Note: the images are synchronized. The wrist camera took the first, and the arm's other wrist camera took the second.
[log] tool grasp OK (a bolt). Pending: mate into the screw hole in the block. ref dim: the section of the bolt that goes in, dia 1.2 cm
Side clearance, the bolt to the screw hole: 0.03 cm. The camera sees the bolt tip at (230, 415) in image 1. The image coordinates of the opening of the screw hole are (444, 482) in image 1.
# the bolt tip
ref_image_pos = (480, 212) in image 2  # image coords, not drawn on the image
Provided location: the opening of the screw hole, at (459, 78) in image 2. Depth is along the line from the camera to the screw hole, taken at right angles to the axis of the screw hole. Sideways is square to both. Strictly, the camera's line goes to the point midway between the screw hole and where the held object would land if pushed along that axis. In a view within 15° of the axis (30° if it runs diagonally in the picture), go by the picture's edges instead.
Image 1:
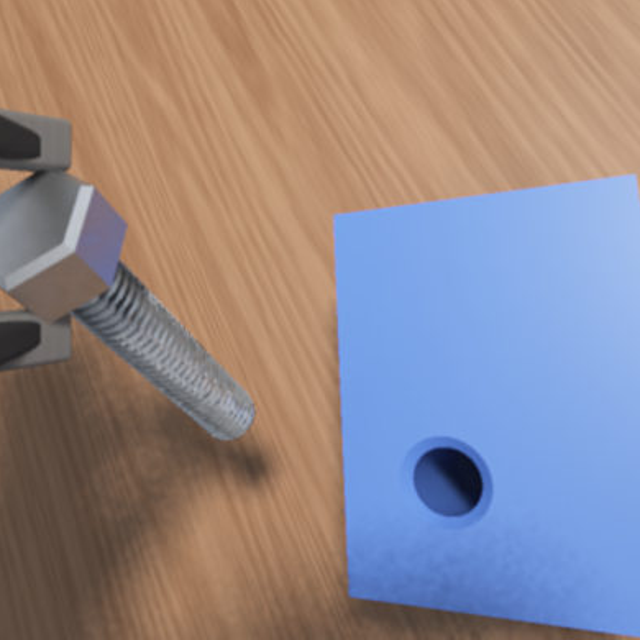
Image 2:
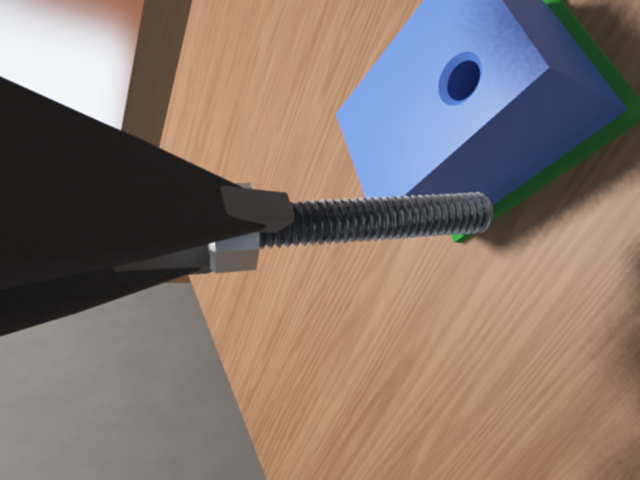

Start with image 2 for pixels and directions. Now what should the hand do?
Swing the bolt's back end 14° up in the image and 15° towards the camera, pivoting on its tip. Shift the bolt 35.1 mm up in the image and 27.8 mm away from the camera. Then guide it straight in.

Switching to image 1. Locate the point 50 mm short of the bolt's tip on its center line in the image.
(116, 306)

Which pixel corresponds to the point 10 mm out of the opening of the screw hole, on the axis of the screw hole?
(432, 486)

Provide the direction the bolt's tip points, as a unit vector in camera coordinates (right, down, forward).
[0.43, 0.54, 0.73]

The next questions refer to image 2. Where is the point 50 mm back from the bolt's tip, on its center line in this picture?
(312, 222)

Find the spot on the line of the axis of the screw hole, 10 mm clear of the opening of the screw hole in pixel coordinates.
(437, 70)

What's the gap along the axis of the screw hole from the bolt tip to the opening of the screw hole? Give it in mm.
3.0 mm

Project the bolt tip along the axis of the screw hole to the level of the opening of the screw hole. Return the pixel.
(487, 213)

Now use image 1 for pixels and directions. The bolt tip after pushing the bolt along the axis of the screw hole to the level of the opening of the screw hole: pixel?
(236, 415)

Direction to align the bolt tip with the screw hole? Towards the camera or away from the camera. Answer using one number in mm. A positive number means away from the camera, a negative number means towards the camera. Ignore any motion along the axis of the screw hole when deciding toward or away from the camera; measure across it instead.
-41.5

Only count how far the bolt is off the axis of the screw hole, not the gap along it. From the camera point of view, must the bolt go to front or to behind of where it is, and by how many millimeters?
To front, 41.5 mm
